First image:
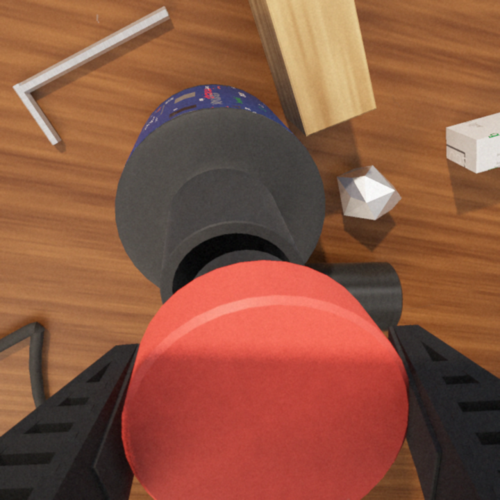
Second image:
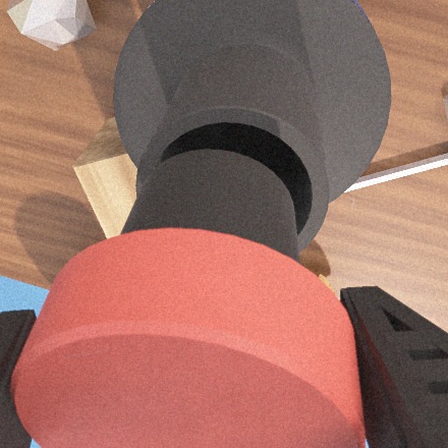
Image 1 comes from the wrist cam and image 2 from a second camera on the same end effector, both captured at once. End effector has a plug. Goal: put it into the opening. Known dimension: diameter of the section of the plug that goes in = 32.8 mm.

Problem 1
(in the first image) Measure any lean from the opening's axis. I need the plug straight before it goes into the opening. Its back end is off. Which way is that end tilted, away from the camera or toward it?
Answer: Toward the camera.

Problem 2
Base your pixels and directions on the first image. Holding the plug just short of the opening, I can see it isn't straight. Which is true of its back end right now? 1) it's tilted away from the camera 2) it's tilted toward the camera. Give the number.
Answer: 2

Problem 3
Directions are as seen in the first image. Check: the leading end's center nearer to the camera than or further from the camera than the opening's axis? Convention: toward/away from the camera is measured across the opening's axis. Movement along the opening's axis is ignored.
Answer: Further

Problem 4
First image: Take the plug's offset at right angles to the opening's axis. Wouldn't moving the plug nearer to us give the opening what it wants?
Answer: Yes

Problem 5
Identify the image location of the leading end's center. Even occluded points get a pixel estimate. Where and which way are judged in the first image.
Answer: (245, 306)

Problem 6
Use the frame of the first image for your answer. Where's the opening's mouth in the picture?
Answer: (234, 289)

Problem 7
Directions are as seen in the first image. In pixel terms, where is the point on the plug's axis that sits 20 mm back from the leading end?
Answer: (254, 347)

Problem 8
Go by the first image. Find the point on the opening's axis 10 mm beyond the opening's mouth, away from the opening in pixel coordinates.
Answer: (238, 310)

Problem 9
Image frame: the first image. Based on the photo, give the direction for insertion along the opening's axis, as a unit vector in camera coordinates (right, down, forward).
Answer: [-0.12, -0.47, 0.87]

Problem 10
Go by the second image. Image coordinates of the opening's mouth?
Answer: (229, 197)

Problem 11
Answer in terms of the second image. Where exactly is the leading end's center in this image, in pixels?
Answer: (214, 214)

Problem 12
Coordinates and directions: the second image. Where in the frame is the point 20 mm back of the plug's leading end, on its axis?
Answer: (201, 293)

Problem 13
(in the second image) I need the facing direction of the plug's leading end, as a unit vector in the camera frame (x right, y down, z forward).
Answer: [0.17, -0.63, 0.76]

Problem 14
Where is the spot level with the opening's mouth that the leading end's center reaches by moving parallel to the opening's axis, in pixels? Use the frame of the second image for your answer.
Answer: (218, 194)

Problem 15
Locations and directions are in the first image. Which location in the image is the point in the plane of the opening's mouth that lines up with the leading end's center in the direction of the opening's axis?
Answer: (242, 290)
